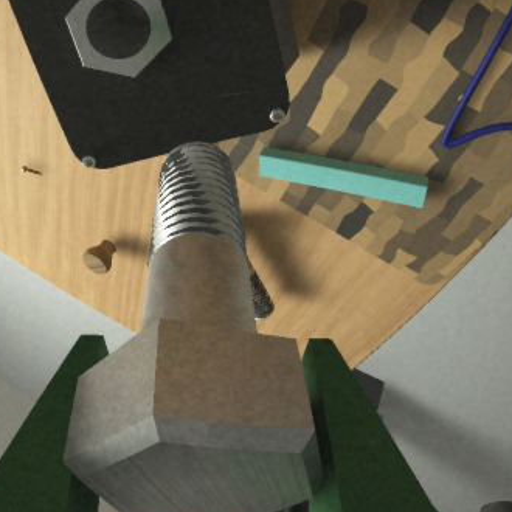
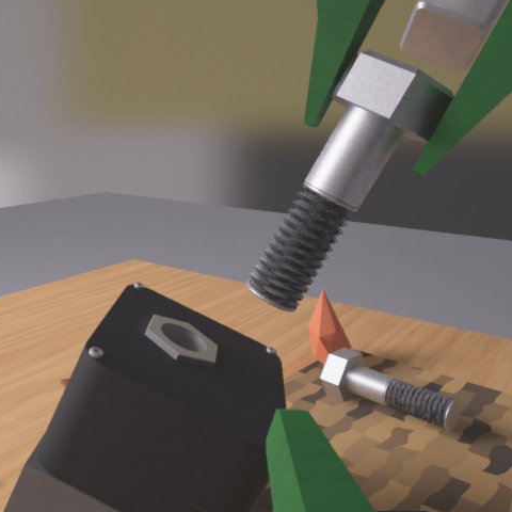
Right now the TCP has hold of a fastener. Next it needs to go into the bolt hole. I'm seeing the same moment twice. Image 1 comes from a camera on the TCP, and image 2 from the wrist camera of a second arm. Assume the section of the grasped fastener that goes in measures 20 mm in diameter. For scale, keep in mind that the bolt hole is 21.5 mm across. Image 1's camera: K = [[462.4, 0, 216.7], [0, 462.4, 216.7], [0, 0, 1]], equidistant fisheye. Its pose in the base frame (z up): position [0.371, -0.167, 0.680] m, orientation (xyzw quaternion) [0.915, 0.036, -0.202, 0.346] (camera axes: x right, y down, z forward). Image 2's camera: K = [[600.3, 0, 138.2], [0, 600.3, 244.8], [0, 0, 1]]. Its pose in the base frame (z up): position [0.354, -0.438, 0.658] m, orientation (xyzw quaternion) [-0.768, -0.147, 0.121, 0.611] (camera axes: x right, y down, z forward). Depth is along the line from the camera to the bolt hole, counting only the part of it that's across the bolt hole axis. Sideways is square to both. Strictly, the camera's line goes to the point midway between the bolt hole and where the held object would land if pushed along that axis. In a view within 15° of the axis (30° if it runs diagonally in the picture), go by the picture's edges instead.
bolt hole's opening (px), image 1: (117, 28)
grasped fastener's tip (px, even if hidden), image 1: (197, 173)
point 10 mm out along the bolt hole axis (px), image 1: (111, 35)
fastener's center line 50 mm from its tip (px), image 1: (198, 311)
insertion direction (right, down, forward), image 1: [0.00, -0.59, 0.81]
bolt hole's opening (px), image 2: (183, 337)
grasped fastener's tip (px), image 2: (270, 297)
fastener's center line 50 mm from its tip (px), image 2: (346, 169)
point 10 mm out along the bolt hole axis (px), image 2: (193, 317)
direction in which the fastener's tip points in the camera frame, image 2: [-0.44, 0.86, 0.26]
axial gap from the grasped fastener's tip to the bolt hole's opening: 42 mm
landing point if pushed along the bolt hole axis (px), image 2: (217, 395)
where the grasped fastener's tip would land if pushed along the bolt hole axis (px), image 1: (201, 111)
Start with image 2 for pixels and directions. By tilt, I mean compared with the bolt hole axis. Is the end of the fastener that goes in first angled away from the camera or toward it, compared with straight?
toward
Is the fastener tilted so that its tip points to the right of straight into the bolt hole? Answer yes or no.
no
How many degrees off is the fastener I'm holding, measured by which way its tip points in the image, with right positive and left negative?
-2.2°
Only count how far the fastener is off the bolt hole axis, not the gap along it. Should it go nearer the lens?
No
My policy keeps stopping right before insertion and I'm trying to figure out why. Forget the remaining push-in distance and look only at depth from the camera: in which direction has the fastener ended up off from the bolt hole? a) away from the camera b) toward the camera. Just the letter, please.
b
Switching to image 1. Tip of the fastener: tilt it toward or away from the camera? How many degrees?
Toward, 2.5°
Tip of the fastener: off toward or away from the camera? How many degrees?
Away, 2.5°
